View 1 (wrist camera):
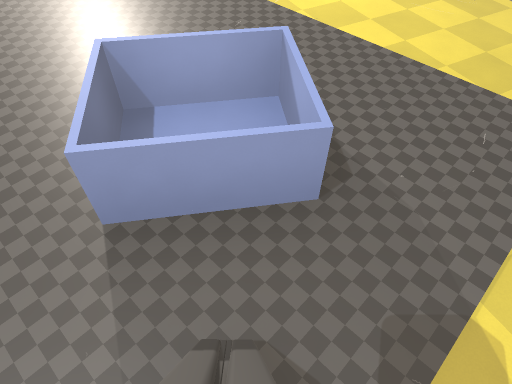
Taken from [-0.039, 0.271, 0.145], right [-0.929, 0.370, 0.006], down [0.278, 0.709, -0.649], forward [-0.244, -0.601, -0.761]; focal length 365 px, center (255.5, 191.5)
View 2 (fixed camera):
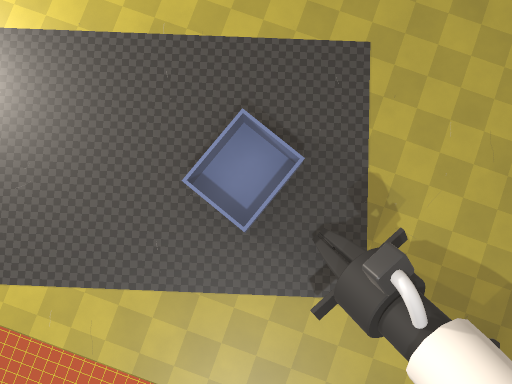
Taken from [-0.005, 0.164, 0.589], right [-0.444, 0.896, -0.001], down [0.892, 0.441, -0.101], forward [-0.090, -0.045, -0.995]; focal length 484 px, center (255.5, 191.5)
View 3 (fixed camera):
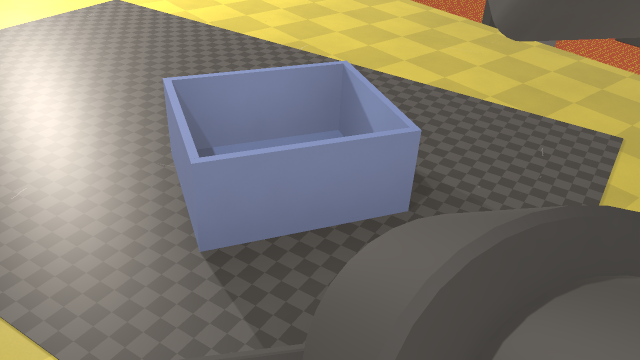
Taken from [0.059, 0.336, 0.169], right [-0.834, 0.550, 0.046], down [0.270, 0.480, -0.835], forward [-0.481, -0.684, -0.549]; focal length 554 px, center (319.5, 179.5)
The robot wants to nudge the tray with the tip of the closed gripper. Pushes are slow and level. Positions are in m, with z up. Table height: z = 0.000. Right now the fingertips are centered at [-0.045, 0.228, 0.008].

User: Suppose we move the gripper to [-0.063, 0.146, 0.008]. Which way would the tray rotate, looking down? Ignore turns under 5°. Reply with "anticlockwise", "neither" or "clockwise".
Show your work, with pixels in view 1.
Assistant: The push goes from [226, 349] to [208, 179].
In view 1, it goes mostly up.
The center of mass is at [204, 125]. Projected to the push's height, it's at [206, 139].
The push's line passes through the center of mass.
Pushing up, through the center of mass, slides it with almost no turn.
Answer: neither

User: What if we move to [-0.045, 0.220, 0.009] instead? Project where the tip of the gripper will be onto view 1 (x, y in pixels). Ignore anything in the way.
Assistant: [220, 328]

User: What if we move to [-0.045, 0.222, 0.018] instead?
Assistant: [219, 322]

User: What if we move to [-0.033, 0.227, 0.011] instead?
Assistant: [193, 355]
